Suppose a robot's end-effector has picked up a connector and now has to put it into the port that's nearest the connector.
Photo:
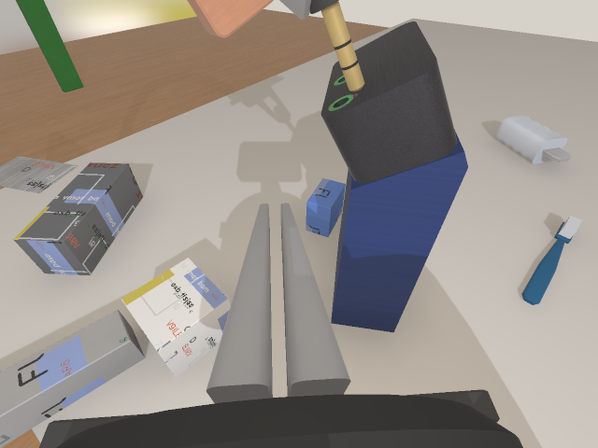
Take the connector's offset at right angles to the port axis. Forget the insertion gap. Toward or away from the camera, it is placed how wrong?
Too far away from the camera

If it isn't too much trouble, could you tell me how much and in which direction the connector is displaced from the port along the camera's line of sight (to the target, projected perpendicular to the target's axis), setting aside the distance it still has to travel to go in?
2.1 mm away from the camera

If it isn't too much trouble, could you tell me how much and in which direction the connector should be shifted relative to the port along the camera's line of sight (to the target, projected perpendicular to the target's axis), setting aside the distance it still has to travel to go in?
2.1 mm toward the camera

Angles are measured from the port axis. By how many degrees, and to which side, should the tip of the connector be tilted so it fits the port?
4° to the right

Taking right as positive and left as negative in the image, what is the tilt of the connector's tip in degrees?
-4°

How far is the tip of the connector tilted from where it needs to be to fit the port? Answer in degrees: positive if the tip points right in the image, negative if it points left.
-4°

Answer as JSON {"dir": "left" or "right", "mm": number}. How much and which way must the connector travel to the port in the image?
{"dir": "left", "mm": 7.8}

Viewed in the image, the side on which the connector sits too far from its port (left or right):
Right

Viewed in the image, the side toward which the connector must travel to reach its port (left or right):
Left
